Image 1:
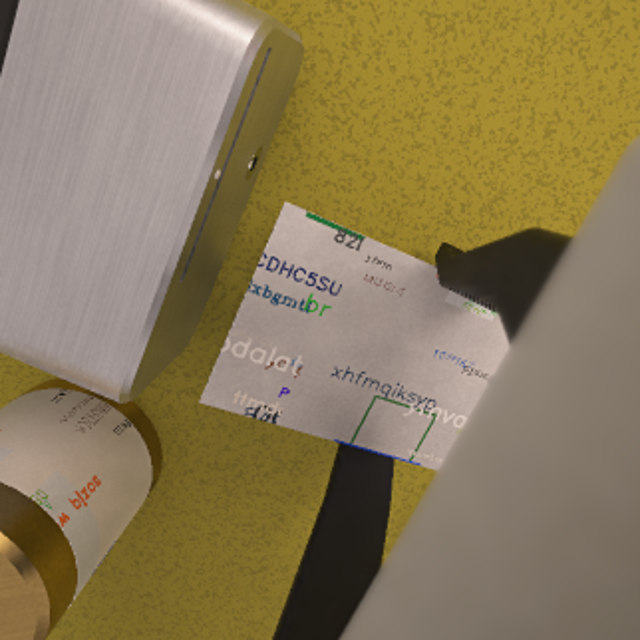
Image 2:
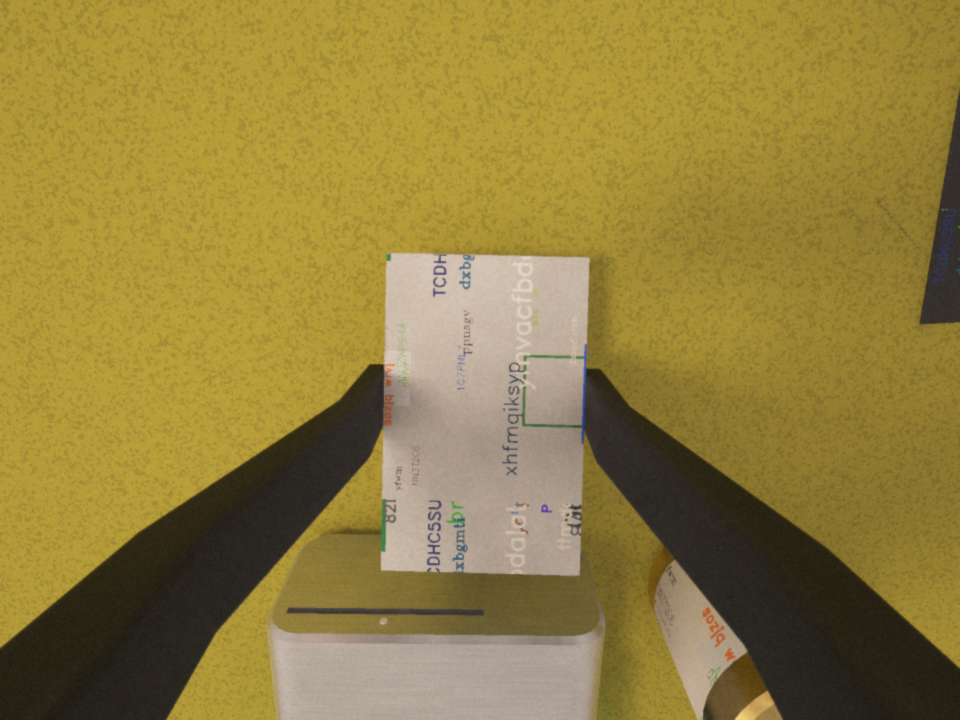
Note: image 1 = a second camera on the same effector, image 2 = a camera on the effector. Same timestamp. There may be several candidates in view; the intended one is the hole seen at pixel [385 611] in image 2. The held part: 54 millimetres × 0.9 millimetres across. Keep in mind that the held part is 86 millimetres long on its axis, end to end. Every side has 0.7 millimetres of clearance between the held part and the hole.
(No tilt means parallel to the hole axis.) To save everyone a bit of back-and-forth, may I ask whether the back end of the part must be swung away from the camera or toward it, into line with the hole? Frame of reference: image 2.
Toward

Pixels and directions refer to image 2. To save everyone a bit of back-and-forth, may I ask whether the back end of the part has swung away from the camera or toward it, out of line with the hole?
Away

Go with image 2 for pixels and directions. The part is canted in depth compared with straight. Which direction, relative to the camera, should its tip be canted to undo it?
Away from the camera

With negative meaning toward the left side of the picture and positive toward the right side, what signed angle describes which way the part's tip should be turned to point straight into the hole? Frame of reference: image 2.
+2°

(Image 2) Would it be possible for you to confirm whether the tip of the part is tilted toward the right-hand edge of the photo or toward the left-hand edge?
It is tilted toward the left-hand edge.

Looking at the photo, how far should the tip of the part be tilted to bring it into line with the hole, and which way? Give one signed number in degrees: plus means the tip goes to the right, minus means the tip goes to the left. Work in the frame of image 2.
2°

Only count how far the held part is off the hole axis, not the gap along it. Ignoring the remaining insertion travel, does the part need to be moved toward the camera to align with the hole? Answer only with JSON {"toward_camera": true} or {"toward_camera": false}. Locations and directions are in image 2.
{"toward_camera": false}

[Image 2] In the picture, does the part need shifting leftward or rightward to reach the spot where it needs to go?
It needs shifting leftward.
